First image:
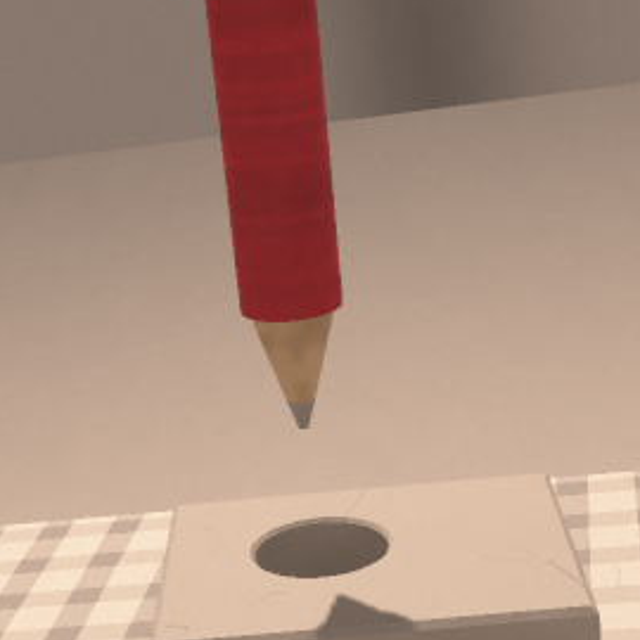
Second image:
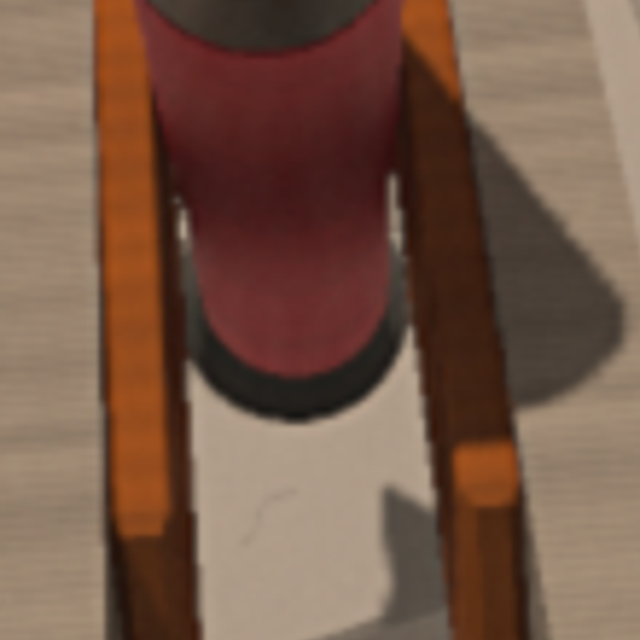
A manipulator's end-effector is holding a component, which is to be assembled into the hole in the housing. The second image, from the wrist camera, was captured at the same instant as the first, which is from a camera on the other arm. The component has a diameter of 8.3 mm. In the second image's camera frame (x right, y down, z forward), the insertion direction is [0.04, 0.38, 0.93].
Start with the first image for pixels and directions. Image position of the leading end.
(303, 427)

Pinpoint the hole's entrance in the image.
(321, 546)

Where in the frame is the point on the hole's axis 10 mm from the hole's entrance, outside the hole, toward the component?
(310, 439)

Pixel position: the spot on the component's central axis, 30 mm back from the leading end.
(266, 60)

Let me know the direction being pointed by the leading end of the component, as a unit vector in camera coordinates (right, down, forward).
[0.09, 0.92, 0.38]

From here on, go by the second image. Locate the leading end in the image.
(297, 313)

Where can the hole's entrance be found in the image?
(293, 301)

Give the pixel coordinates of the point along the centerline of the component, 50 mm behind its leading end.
(279, 106)

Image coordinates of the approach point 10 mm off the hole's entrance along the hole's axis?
(290, 270)

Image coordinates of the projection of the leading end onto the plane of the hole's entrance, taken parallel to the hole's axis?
(300, 348)

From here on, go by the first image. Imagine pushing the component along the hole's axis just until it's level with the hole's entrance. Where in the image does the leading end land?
(317, 557)

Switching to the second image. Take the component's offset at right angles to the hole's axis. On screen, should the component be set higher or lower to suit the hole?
higher
